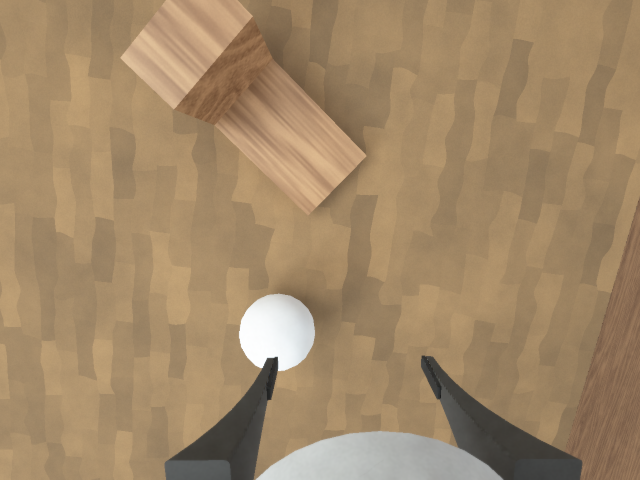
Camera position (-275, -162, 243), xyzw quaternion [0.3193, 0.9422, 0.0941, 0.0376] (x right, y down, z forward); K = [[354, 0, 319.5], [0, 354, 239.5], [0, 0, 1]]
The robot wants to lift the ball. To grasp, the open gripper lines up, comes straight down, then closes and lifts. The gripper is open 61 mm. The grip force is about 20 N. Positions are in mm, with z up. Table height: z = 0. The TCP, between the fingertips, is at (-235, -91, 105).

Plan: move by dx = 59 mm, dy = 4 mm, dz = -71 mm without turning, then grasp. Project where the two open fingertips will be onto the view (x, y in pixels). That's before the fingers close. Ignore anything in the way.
(224, 357) and (318, 356)

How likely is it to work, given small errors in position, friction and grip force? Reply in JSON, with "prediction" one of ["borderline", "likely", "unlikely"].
{"prediction": "borderline"}

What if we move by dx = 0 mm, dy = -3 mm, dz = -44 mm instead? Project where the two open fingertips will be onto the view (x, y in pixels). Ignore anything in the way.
(285, 314) and (396, 313)

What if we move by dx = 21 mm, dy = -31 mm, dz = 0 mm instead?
(194, 337) and (337, 335)

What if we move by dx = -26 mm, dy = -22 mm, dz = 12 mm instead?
(291, 298) and (454, 296)

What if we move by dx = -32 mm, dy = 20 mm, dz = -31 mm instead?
(359, 324) and (479, 323)

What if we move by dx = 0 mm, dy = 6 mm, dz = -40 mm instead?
(294, 329) and (406, 328)

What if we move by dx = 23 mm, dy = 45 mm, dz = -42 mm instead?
(305, 402) and (412, 401)

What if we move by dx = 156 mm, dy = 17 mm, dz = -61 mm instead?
(122, 459) and (214, 459)

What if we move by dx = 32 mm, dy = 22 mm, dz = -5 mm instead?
(254, 429) and (386, 428)
